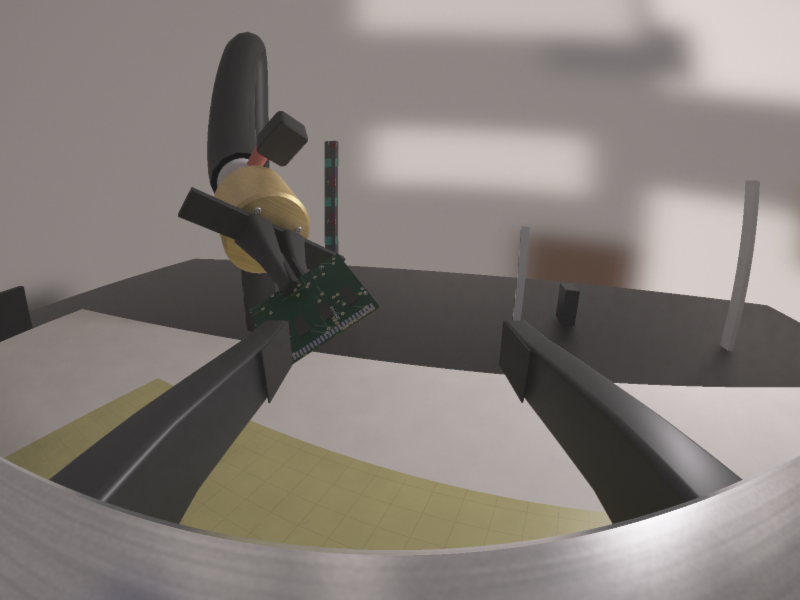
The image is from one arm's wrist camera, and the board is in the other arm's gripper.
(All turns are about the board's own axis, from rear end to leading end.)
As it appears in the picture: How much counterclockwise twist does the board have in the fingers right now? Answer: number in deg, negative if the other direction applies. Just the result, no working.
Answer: -30
